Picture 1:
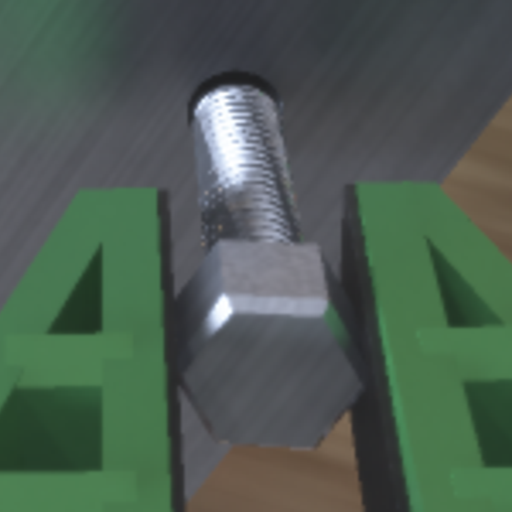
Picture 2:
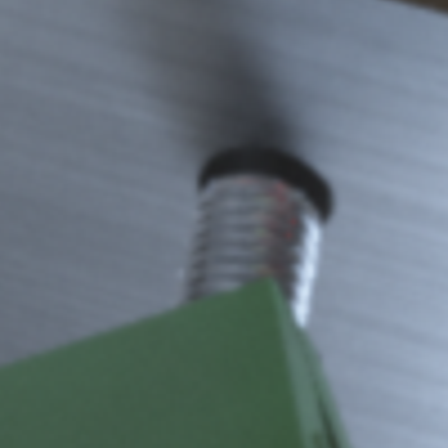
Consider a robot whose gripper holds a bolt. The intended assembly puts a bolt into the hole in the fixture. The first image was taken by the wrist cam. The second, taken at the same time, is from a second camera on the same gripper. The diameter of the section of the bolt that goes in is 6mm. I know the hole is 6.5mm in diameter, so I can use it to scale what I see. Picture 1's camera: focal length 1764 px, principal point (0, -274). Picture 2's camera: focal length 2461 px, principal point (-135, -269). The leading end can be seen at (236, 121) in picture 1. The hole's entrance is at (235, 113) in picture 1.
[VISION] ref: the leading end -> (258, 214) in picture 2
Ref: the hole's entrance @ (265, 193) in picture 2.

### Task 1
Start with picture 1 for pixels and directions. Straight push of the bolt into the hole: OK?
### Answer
Yes. It's lined up and straight, so push it straight in.
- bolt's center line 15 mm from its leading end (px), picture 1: (254, 251)
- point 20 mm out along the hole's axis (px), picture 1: (259, 291)
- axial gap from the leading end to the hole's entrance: 1.3 mm
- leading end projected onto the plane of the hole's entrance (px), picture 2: (262, 193)
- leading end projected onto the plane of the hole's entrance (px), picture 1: (235, 111)
